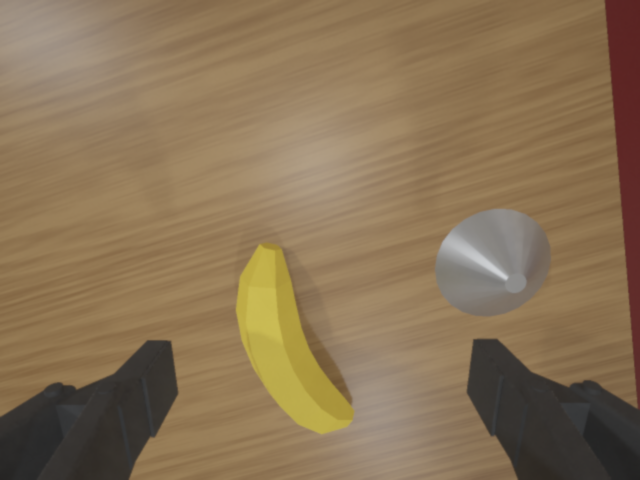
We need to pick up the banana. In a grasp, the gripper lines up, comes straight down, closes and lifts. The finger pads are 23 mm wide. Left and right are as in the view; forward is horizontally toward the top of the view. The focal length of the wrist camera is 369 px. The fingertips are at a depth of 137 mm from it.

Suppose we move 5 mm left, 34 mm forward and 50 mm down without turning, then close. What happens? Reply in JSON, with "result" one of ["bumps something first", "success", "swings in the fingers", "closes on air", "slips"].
{"result": "slips"}

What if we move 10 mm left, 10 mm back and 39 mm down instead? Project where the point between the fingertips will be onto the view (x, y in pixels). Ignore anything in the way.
[300, 335]
